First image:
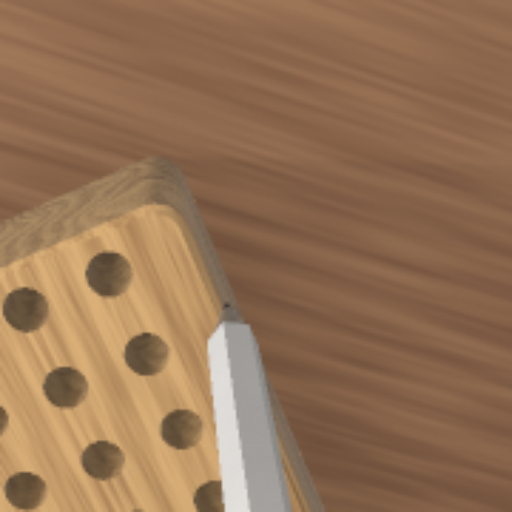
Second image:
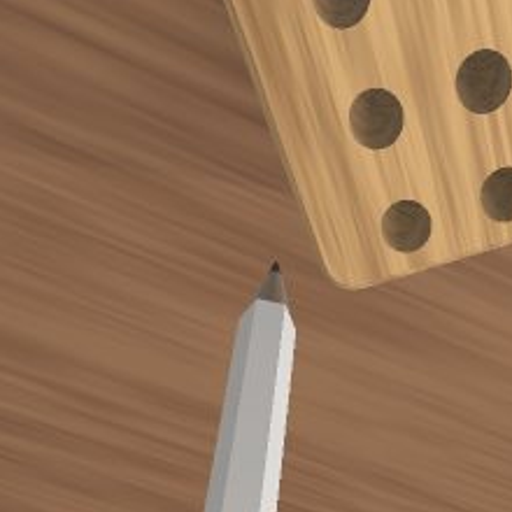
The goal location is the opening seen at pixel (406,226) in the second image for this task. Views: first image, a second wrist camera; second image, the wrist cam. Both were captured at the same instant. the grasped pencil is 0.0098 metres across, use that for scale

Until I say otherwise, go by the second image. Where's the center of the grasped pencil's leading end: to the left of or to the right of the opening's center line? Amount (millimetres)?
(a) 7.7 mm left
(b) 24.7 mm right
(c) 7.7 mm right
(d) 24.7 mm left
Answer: d
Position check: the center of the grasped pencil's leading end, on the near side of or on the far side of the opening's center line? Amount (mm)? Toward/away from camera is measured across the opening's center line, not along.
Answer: 0.4 mm to the near side
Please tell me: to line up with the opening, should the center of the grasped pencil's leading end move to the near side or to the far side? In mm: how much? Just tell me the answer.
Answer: 0.4 mm to the far side
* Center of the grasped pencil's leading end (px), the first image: [226, 305]
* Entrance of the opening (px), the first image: [109, 274]
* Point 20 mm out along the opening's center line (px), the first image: [106, 305]
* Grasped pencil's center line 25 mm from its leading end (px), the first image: [233, 350]
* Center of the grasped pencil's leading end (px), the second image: [276, 264]
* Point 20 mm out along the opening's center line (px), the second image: [408, 274]
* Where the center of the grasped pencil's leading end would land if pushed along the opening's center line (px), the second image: [283, 214]
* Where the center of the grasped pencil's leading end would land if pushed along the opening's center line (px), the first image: [221, 273]
